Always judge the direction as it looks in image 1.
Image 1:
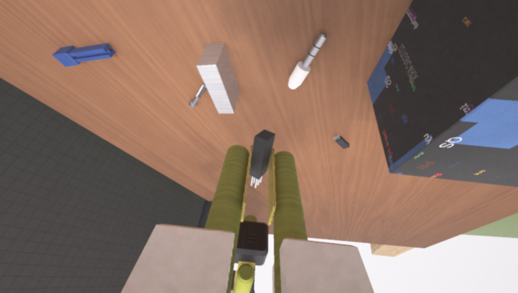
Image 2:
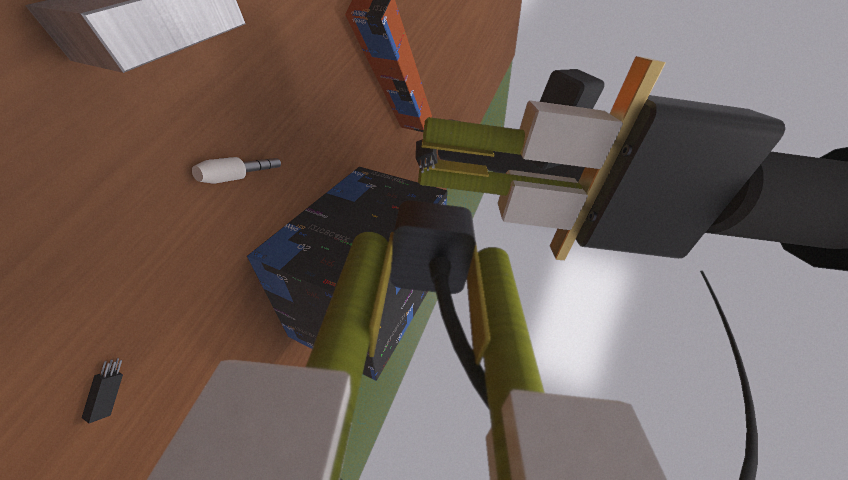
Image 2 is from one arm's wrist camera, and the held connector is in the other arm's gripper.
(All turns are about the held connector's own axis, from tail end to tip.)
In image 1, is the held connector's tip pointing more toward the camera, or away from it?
away
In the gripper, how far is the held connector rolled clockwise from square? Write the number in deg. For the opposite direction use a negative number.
29
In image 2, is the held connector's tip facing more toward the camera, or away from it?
toward
